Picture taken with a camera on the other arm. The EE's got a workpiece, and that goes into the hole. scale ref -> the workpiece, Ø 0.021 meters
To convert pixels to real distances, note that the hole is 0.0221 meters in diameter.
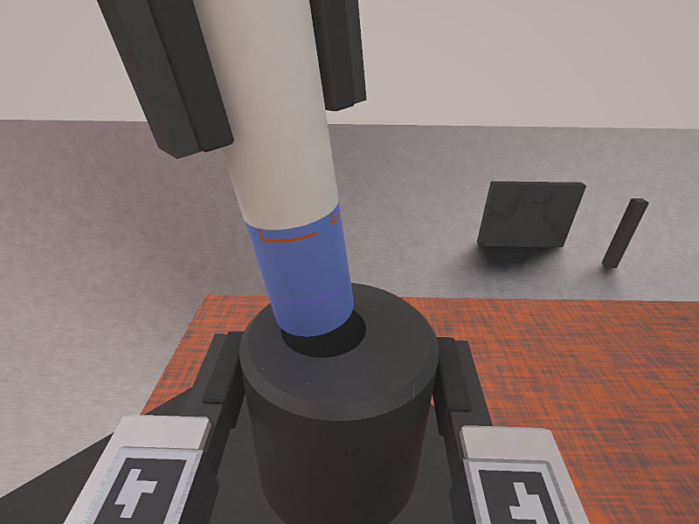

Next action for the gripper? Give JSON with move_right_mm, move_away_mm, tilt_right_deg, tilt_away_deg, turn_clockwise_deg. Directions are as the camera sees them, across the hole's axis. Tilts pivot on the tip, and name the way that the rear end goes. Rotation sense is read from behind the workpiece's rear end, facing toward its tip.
{"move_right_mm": 2.2, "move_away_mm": -4.3, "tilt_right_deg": 8, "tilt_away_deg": 5, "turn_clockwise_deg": 0}

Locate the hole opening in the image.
[323, 327]

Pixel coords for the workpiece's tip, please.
[314, 308]

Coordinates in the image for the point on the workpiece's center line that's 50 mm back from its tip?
[269, 111]

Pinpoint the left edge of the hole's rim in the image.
[281, 329]

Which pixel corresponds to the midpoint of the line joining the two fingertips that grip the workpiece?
[271, 122]

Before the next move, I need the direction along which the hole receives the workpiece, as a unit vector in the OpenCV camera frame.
[-0.02, 0.87, 0.49]

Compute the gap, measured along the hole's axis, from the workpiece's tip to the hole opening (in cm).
0.3 cm

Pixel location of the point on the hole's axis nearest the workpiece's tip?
[323, 317]

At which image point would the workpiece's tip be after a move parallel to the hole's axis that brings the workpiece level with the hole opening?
[315, 317]

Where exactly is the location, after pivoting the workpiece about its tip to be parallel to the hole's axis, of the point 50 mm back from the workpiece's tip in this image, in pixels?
[308, 105]
